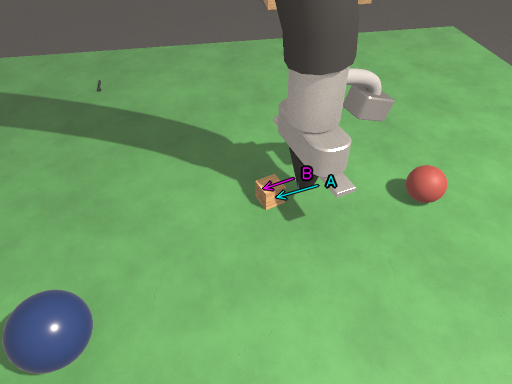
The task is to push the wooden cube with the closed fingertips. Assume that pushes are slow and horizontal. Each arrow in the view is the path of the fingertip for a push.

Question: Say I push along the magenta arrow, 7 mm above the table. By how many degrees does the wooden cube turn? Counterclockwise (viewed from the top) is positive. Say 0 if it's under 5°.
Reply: 59
